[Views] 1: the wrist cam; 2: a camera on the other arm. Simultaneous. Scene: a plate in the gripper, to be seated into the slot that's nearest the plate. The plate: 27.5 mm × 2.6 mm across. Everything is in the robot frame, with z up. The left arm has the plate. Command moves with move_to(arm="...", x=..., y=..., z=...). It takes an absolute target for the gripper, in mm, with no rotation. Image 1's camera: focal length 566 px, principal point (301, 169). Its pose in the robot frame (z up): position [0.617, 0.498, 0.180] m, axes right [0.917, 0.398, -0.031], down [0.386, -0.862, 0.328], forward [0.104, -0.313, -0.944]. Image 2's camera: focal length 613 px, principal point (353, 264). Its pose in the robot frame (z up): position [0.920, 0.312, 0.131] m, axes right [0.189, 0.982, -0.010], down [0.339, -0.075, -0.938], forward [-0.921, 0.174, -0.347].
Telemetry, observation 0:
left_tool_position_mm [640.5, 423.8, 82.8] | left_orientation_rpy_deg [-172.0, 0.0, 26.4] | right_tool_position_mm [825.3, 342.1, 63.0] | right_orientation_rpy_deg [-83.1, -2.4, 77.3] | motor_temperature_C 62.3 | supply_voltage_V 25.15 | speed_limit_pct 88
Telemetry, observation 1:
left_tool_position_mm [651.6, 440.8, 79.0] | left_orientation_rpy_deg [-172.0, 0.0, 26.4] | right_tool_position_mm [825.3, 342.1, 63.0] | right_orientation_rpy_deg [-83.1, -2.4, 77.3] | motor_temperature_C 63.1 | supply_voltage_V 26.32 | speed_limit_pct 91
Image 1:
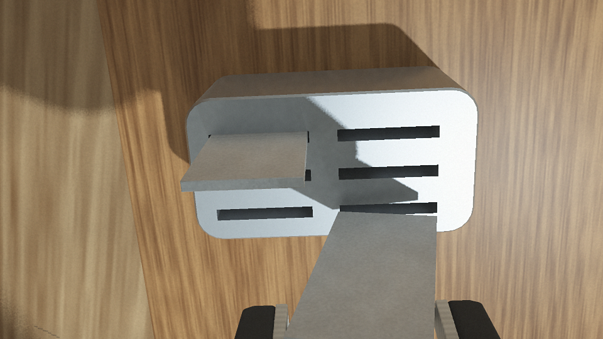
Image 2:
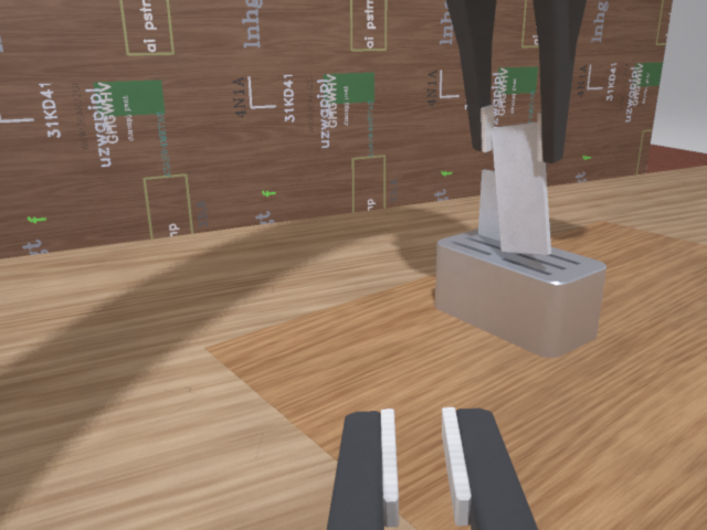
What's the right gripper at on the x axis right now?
825.3 mm
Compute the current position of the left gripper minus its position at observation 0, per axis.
[11.1, 17.0, -3.8]
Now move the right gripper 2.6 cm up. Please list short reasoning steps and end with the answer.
Now at [825.3, 342.1, 63.0]
Move by [0.0, 0.0, 26.0]
x: 825.3 + 0.0 = 825.3
y: 342.1 + 0.0 = 342.1
z: 63.0 + 26.0 = 89.0
Answer: move_to(arm="right", x=825.3, y=342.1, z=89.0)
